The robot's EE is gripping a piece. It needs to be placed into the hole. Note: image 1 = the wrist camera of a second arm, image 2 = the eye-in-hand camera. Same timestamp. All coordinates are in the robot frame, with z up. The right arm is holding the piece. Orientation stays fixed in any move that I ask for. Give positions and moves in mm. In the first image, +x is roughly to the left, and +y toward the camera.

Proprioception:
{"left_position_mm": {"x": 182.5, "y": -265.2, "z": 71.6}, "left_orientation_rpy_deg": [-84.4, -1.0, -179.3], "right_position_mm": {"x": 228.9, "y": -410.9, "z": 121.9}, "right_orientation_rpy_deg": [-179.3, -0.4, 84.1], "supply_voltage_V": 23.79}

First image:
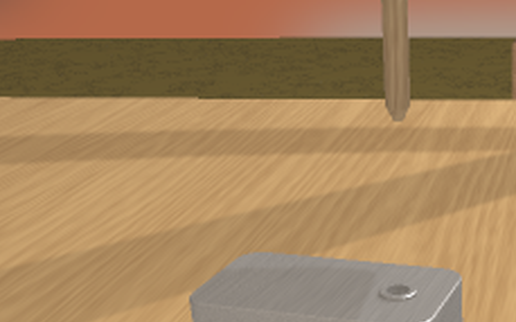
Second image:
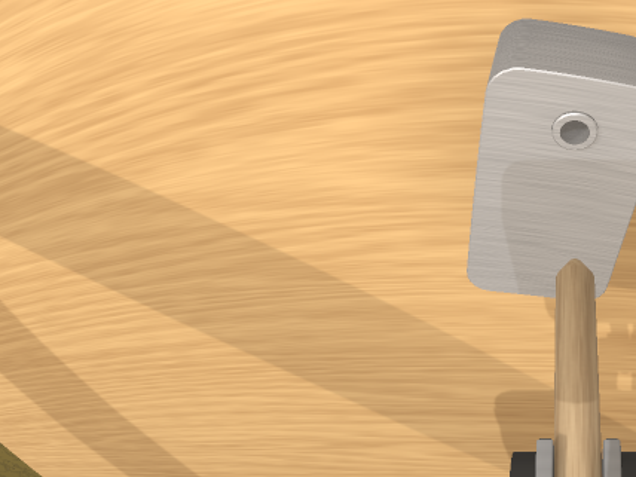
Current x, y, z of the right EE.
{"x": 228.9, "y": -410.9, "z": 121.9}
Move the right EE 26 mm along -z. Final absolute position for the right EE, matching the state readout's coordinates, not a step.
{"x": 228.9, "y": -410.9, "z": 95.9}
